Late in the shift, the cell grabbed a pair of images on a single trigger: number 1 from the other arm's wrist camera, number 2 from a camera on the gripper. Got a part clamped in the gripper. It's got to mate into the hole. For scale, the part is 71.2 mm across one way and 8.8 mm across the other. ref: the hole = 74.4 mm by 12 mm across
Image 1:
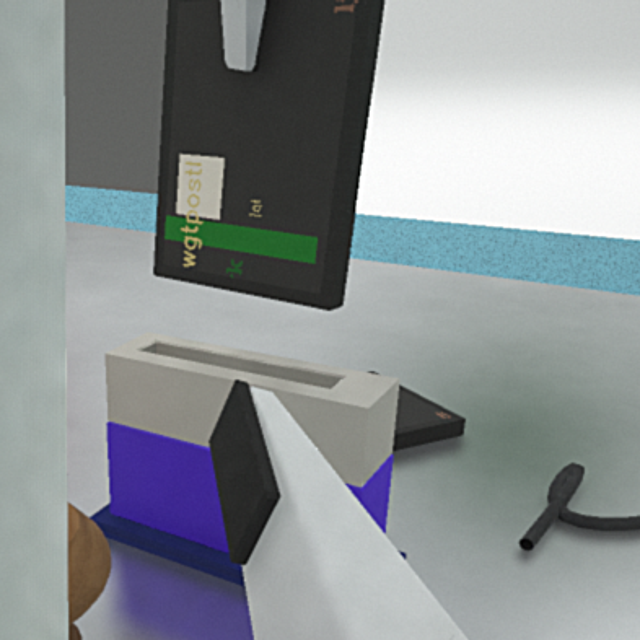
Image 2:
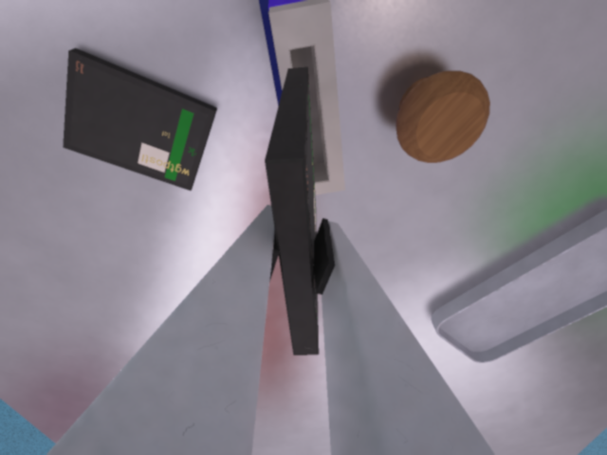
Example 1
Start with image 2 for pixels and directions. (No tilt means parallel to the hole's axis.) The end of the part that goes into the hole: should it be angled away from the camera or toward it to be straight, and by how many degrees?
Toward the camera, 2°

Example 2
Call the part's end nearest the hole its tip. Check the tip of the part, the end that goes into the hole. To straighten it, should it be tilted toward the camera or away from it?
Toward the camera

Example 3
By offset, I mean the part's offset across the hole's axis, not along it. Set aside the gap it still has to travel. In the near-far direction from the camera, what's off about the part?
It's too far from the camera.

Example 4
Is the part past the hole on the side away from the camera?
Yes

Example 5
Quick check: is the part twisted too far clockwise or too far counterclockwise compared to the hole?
clockwise

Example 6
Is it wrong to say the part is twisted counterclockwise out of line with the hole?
Yes

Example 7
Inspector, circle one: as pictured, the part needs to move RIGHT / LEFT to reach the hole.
Right

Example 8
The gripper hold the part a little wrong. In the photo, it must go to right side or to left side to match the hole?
Right side

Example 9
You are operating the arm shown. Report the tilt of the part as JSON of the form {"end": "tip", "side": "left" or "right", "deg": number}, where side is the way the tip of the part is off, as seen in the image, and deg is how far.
{"end": "tip", "side": "right", "deg": 5}

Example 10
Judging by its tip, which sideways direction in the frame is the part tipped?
Right

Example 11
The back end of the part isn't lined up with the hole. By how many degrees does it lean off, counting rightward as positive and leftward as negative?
-5°

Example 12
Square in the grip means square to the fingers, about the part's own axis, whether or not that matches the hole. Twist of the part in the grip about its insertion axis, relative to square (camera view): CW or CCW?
CCW
